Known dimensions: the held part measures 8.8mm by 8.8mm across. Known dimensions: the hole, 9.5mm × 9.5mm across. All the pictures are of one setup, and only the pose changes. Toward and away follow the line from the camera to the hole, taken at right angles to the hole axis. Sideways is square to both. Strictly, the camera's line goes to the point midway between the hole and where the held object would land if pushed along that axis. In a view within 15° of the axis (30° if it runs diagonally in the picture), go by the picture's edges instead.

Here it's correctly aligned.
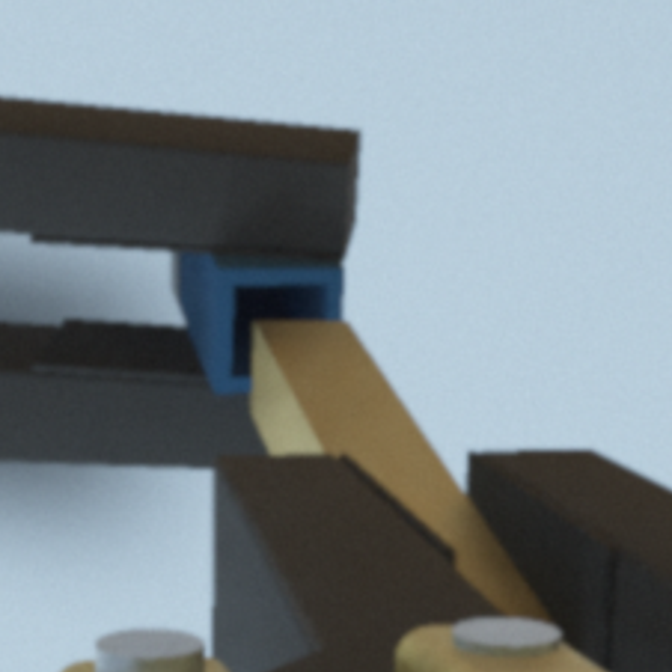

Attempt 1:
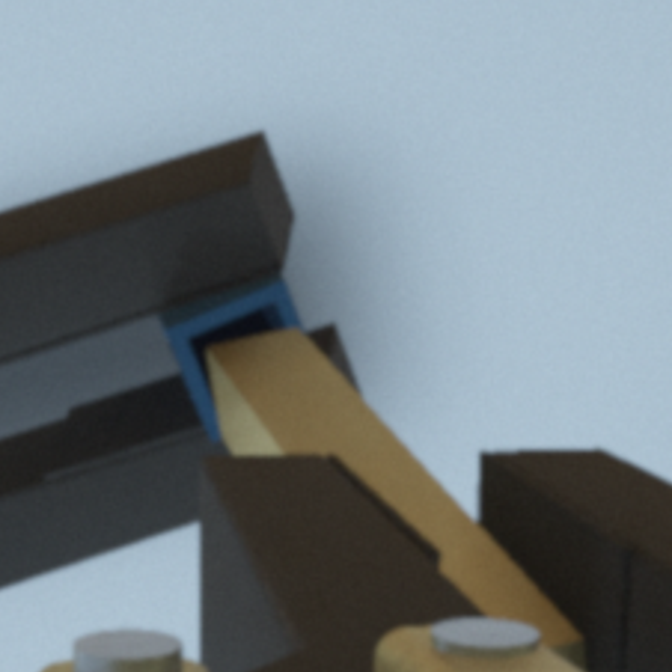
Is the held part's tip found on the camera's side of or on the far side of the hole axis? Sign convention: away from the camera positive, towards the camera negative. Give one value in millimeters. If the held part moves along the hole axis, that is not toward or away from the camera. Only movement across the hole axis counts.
-1
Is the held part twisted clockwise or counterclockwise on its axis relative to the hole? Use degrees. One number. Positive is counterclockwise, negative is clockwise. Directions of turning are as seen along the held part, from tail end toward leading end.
-12
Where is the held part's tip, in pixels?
(259, 382)
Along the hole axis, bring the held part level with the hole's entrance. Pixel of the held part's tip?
(242, 350)

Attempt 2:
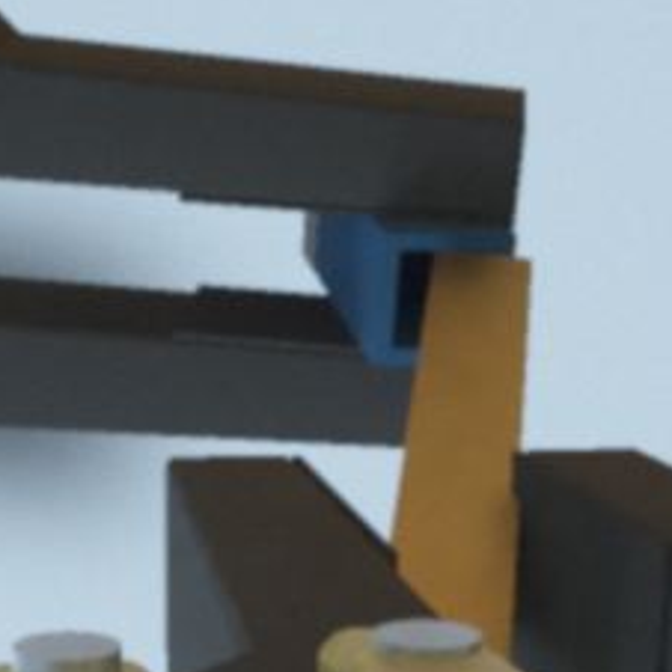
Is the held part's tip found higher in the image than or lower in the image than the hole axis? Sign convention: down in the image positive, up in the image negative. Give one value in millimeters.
-1
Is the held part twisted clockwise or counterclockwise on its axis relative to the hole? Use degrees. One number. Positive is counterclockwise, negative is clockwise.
1
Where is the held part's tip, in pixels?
(479, 298)
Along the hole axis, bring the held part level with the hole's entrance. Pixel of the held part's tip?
(474, 292)

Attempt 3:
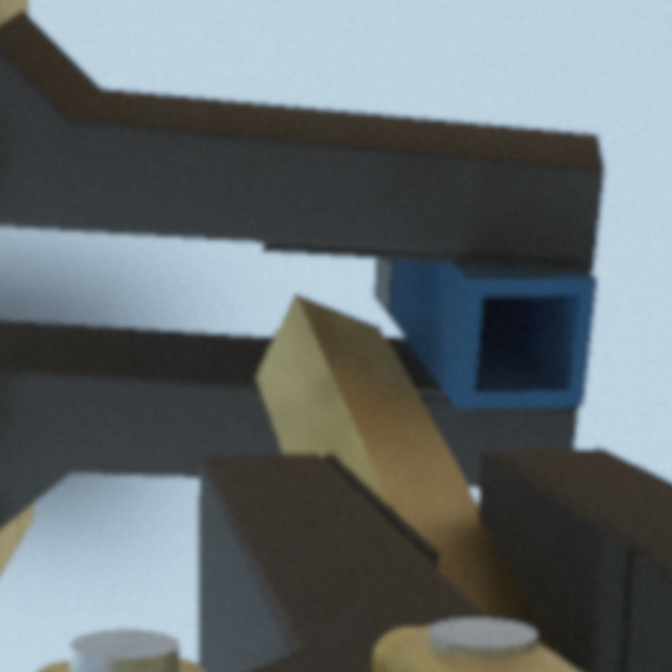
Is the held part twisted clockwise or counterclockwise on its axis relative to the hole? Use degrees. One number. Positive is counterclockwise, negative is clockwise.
-21
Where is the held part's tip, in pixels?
(318, 352)
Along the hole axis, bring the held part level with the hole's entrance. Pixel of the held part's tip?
(317, 350)

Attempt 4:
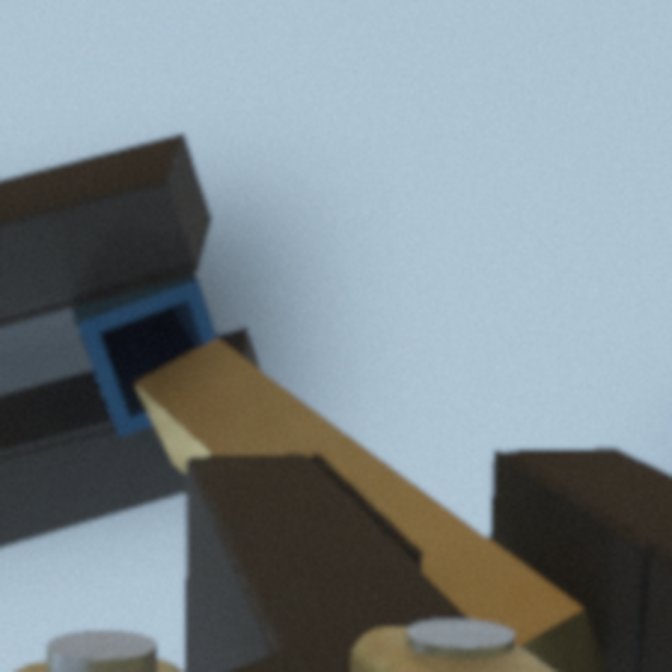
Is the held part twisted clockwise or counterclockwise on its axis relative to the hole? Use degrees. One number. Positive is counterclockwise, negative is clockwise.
6
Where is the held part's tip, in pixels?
(195, 401)
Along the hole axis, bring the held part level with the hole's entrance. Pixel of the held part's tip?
(172, 357)

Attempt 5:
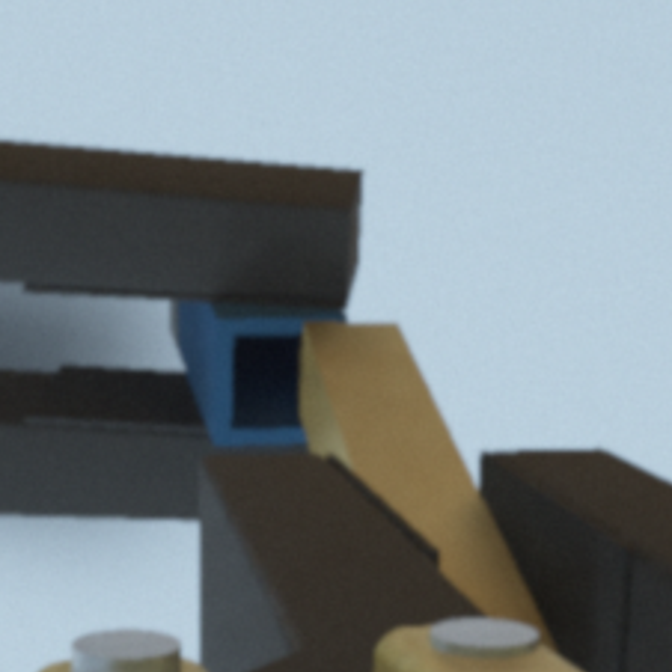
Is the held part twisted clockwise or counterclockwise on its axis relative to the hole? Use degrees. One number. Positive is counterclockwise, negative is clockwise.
-1
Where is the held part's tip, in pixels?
(348, 367)
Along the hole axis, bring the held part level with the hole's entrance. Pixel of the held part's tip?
(340, 355)

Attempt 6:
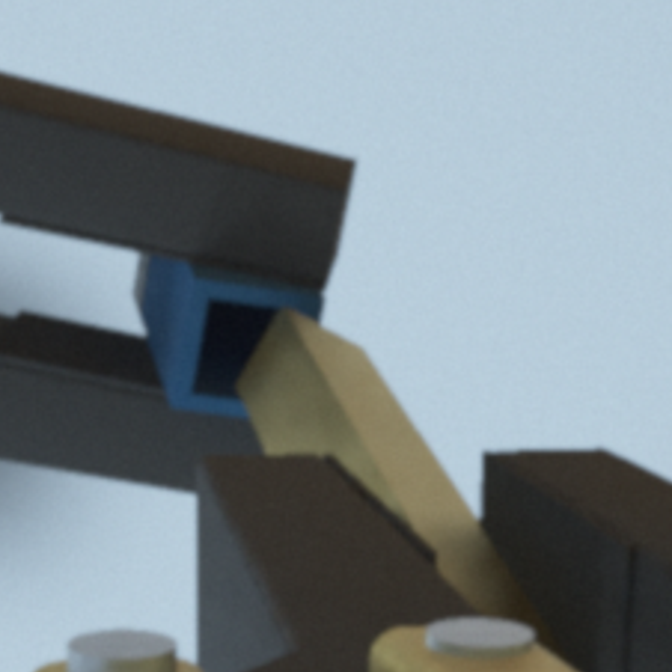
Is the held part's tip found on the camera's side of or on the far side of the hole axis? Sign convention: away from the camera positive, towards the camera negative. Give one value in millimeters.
3
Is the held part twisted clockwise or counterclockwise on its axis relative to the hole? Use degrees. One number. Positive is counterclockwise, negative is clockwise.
-19
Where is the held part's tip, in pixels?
(299, 366)
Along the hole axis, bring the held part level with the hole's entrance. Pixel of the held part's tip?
(295, 360)
